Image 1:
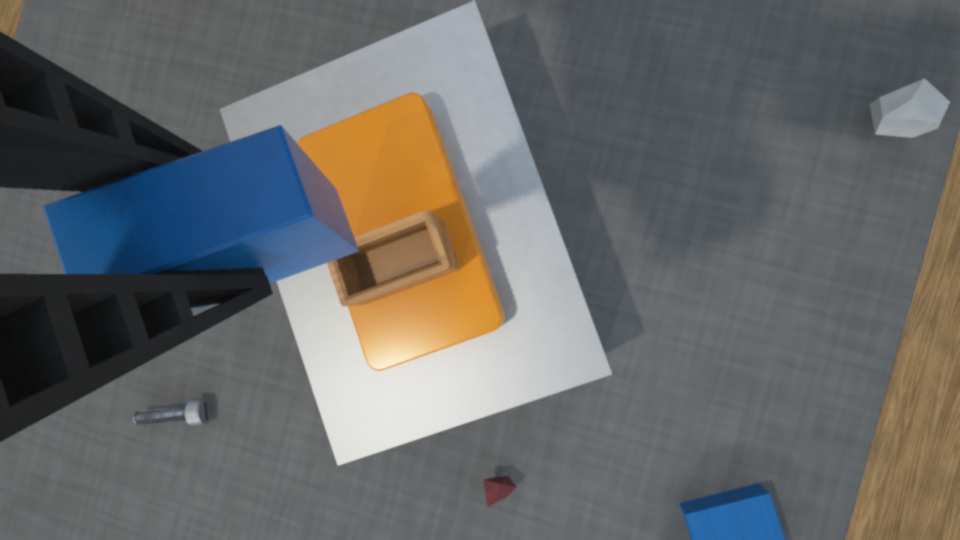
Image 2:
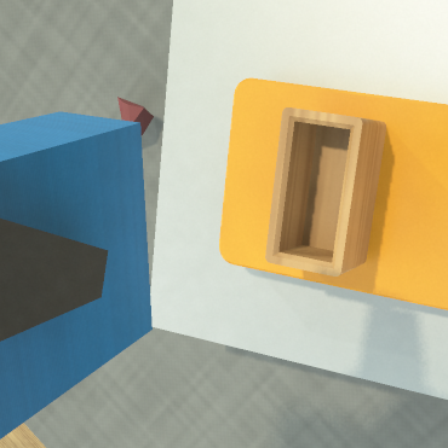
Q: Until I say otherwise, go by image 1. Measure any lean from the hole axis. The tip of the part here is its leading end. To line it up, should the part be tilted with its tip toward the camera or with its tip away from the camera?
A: Tilt it 10° with its tip toward the camera.
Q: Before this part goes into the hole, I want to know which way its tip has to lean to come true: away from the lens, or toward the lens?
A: Toward the lens
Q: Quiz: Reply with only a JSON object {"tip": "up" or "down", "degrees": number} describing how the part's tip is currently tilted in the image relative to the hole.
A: {"tip": "down", "degrees": 5}
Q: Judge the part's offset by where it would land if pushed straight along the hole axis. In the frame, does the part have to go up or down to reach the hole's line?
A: It has to go up in the frame.
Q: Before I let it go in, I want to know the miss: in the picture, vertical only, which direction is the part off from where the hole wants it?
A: Down
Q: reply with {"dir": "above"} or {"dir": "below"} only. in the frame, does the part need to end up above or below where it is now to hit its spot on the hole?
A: {"dir": "above"}
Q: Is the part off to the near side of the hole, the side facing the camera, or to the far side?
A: near
